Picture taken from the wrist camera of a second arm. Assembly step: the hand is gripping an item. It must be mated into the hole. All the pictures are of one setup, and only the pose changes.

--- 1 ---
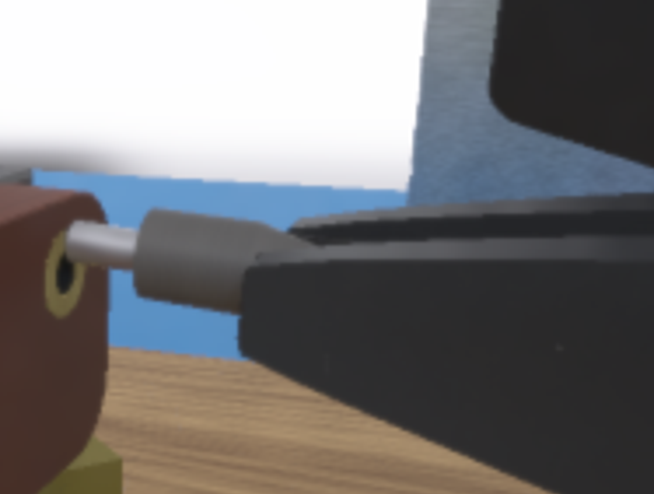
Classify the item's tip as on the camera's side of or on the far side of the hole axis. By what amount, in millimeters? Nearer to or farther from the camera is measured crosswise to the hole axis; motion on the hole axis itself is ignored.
Camera's side, 1 mm
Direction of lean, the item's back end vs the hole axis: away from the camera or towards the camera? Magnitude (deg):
Away, 3°
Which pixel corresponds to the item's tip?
[68, 240]

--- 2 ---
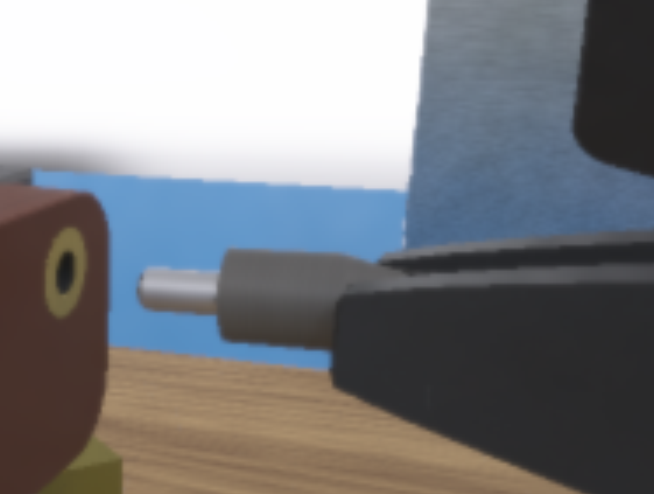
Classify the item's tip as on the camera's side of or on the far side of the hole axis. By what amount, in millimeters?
Far side, 1 mm
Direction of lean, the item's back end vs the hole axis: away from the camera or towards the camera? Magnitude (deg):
Away, 4°
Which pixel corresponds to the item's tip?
[141, 288]
